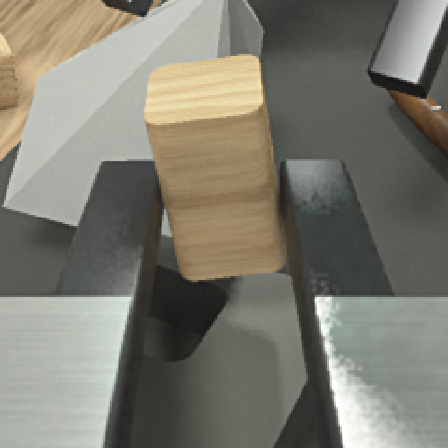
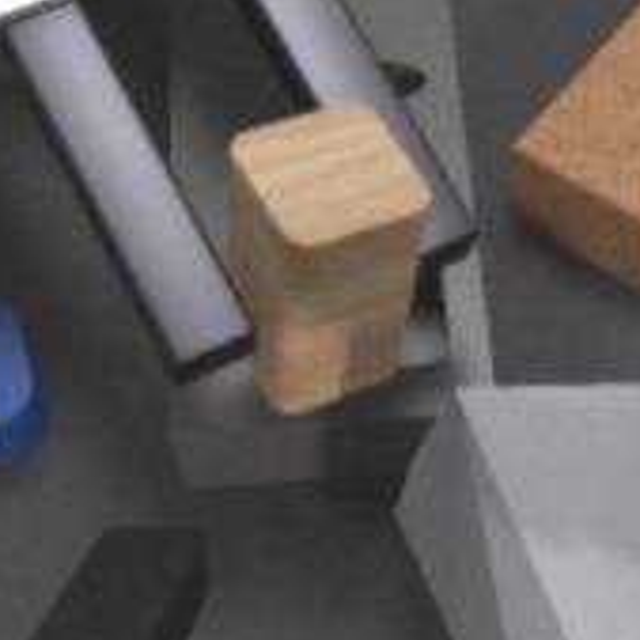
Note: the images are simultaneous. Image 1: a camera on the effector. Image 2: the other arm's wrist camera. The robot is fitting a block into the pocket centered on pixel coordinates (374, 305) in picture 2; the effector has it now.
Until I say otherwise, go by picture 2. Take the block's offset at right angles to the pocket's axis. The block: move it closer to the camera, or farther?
Farther
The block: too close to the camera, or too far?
Too close
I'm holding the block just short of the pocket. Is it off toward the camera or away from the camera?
It's off toward the camera.
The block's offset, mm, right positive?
-10.7 mm
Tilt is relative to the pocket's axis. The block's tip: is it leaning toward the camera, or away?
toward
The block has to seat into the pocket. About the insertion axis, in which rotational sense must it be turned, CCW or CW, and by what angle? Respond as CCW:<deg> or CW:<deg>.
CW:25
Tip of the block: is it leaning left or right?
Left.
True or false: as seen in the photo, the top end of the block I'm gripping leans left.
False
